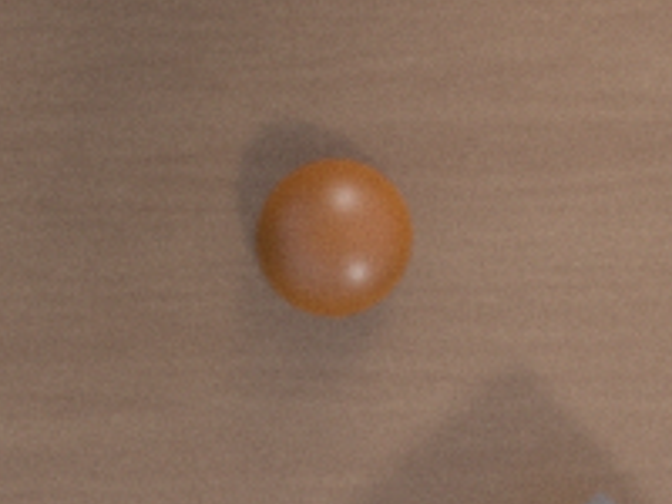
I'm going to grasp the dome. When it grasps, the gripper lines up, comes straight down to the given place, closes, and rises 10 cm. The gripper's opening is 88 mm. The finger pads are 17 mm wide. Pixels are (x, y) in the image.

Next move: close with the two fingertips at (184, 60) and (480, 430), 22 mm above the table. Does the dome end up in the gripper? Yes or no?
No
